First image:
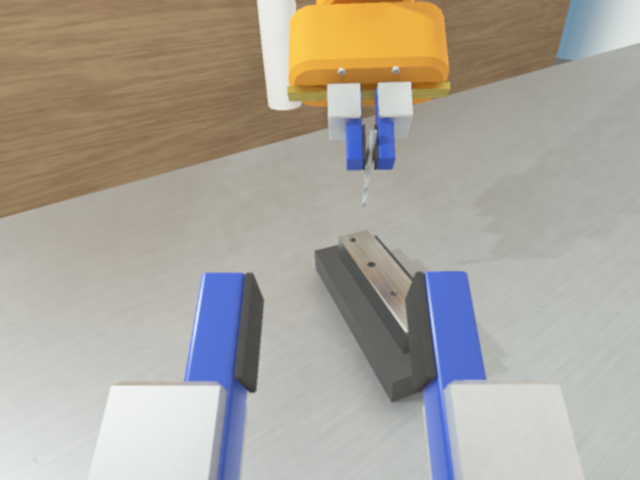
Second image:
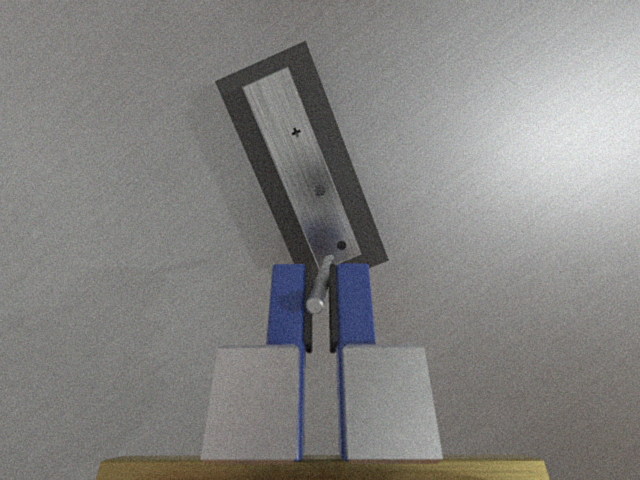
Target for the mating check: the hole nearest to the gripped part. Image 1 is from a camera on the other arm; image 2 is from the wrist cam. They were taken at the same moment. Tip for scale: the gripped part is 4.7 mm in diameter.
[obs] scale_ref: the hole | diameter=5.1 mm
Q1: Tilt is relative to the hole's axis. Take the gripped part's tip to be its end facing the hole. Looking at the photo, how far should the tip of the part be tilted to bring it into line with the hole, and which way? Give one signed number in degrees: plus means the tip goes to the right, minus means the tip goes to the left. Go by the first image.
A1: 6°
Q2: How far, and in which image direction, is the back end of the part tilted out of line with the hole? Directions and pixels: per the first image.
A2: 6° to the right
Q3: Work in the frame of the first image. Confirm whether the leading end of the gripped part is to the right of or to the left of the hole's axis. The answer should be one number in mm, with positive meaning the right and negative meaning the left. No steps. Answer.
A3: 7
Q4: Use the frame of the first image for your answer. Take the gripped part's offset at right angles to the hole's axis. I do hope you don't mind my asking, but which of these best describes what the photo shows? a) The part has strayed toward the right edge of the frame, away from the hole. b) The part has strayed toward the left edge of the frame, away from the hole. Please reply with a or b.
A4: a
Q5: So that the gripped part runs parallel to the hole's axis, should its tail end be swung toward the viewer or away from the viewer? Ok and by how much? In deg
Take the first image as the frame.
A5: Toward, 1 degree
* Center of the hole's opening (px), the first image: (352, 240)
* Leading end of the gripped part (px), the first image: (363, 206)
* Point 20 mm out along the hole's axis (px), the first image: (352, 216)
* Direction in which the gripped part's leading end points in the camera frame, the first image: [-0.07, 0.83, 0.55]
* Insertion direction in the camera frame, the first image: [0.03, 0.83, 0.56]
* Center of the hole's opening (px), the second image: (341, 245)
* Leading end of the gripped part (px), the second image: (329, 257)
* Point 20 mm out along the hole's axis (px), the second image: (344, 253)
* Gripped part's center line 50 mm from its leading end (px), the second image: (316, 301)
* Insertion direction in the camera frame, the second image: [0.00, -0.17, 0.98]
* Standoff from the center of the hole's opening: 28 mm
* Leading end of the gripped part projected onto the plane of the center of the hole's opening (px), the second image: (327, 245)
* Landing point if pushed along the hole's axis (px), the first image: (363, 239)
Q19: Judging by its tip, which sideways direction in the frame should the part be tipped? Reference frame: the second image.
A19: Left
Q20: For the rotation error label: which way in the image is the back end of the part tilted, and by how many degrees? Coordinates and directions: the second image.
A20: Left, 6°
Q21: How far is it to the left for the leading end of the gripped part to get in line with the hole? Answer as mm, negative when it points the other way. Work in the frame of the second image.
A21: -7
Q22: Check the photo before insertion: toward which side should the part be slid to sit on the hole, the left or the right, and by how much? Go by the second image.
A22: The right, 7 mm
